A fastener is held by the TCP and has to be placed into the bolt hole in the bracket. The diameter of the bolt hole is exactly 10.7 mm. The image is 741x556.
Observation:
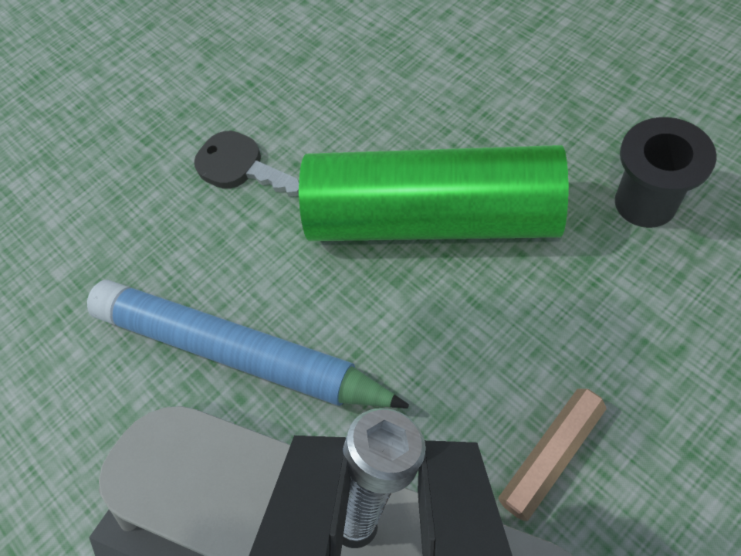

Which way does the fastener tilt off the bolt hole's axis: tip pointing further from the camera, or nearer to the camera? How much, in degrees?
further, 1°
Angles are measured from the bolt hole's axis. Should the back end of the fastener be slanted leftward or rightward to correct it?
It should be slanted leftward.
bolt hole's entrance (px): [355, 525]
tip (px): [354, 520]
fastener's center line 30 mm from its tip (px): [380, 457]
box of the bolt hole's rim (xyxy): [332, 504, 377, 548]
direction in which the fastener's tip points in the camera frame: [-0.18, 0.67, 0.71]
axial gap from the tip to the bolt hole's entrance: 3 mm
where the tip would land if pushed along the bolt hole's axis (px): [355, 526]
